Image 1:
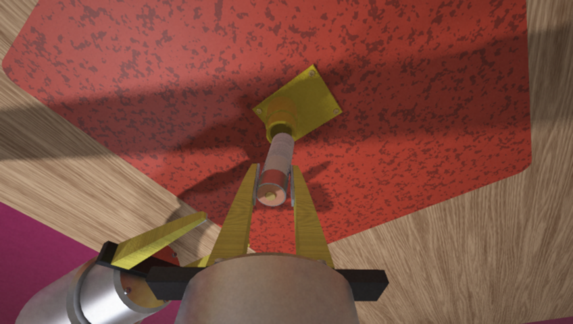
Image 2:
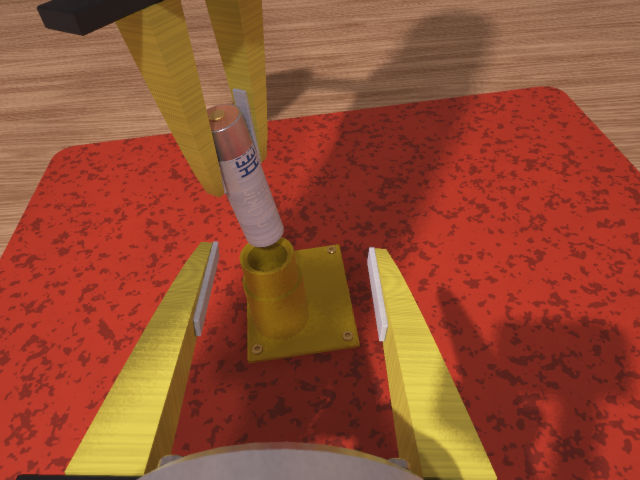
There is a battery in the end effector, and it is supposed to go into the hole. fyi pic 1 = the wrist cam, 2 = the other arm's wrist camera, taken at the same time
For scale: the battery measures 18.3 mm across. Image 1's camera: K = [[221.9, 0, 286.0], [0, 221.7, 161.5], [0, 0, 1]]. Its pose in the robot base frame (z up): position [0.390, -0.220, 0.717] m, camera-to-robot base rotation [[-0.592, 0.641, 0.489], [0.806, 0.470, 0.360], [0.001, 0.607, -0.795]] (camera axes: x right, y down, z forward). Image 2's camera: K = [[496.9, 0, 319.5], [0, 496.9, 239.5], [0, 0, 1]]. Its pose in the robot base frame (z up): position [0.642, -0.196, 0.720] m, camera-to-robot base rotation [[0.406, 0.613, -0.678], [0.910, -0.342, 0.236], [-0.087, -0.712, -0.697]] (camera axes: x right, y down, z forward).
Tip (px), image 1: [283, 142]
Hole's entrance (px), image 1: [281, 134]
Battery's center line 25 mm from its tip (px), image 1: [279, 158]
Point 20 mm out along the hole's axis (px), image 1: [280, 147]
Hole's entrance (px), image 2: [266, 253]
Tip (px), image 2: [265, 233]
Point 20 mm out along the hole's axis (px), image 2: [259, 223]
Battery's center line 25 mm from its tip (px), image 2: [249, 194]
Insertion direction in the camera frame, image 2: [0.09, 0.71, 0.70]
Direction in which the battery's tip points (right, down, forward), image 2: [0.19, 0.66, 0.73]
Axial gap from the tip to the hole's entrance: 12.4 mm
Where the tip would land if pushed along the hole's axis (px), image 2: [269, 251]
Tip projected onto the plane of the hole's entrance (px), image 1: [283, 134]
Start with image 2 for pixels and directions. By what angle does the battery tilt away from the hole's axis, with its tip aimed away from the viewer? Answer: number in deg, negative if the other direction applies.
2
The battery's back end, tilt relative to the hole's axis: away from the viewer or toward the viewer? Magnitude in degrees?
2 degrees toward
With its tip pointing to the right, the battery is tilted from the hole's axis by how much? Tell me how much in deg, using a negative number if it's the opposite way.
7
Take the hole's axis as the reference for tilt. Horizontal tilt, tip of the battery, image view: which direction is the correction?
Left
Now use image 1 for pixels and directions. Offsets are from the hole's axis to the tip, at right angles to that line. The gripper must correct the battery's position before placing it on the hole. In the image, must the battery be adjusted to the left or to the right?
To the left
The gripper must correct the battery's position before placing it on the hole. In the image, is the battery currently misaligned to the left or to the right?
To the right
